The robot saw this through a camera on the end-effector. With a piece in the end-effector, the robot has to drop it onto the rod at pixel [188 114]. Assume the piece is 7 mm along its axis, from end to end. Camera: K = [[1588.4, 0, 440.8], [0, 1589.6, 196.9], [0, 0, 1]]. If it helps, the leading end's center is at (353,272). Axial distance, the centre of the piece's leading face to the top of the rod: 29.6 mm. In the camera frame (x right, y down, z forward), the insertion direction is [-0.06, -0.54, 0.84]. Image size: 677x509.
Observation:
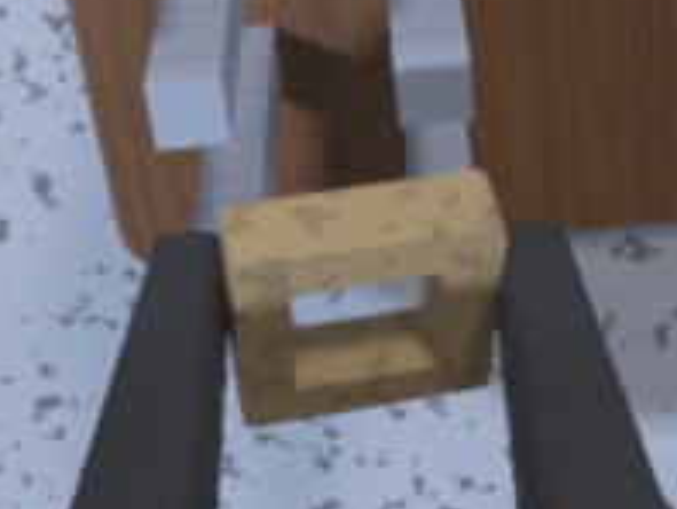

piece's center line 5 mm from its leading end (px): (365,316)
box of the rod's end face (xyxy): [143, 77, 231, 150]
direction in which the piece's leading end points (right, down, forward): [-0.24, -0.73, 0.64]
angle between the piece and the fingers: 12 deg
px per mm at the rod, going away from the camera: 8.5
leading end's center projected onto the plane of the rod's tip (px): (350,106)
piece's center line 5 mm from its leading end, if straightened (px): (354,306)

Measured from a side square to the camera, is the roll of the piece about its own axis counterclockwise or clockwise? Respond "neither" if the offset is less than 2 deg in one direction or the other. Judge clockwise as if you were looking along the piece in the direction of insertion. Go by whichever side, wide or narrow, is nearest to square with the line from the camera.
clockwise

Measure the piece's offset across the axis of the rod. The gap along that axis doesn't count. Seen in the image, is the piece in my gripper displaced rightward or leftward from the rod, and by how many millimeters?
Rightward, 16.5 mm

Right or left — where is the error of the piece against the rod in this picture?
Right

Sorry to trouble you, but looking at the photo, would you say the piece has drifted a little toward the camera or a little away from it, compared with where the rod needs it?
toward

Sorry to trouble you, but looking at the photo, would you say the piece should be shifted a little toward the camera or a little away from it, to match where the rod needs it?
away

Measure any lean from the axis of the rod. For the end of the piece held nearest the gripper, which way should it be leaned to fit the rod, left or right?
left

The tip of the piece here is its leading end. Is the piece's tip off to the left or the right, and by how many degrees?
The left, 12°

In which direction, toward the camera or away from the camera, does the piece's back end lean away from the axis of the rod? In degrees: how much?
15 deg away

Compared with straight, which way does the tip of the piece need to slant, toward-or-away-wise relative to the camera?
Away from the camera

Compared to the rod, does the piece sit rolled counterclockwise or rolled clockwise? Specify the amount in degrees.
5 deg clockwise

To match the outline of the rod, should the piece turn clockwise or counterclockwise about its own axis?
counterclockwise
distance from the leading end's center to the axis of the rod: 16.7 mm
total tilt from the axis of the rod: 19 deg
